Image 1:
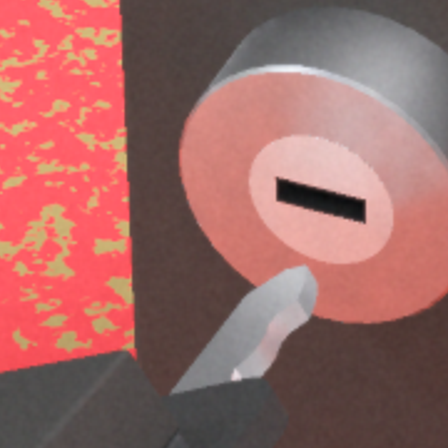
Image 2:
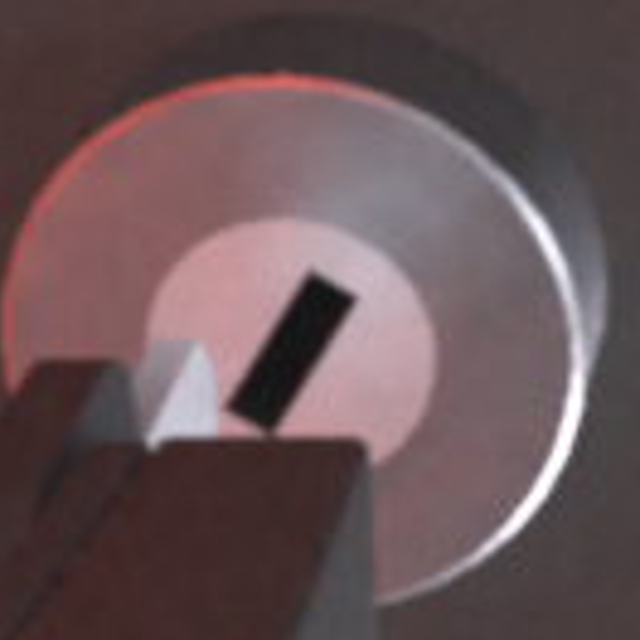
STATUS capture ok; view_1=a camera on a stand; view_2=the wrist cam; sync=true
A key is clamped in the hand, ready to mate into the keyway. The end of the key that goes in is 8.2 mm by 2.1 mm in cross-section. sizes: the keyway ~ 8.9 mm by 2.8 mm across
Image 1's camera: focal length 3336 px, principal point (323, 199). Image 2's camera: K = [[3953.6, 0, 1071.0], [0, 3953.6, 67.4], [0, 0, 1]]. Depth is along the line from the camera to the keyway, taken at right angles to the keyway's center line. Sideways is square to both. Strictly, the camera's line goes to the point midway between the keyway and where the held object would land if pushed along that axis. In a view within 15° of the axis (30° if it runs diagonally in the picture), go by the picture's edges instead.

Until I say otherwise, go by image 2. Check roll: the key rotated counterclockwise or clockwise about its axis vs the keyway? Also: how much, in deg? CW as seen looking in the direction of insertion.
33 degrees counterclockwise

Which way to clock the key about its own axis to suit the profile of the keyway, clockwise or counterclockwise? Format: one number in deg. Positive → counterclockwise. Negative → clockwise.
-33

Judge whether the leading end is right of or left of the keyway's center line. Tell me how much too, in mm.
3 mm left

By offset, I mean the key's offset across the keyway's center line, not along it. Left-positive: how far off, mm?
3 mm

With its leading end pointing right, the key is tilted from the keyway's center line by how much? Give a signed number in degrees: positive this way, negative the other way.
0

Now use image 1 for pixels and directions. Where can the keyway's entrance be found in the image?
(321, 200)

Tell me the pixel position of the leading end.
(301, 276)

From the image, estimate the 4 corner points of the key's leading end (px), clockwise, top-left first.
(285, 269), (306, 264), (317, 283), (296, 288)

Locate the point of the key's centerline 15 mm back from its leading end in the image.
(225, 375)

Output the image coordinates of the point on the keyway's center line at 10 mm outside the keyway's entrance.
(277, 264)

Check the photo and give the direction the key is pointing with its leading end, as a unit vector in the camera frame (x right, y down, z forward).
[0.43, -0.56, 0.71]

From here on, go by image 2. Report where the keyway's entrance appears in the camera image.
(291, 353)

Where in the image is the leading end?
(193, 398)

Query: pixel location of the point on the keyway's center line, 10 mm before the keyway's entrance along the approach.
(251, 437)

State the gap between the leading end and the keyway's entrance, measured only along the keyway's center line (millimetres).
7

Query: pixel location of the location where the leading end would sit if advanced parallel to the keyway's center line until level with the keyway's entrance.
(224, 339)

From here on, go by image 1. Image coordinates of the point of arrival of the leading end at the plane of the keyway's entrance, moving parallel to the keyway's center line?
(332, 230)
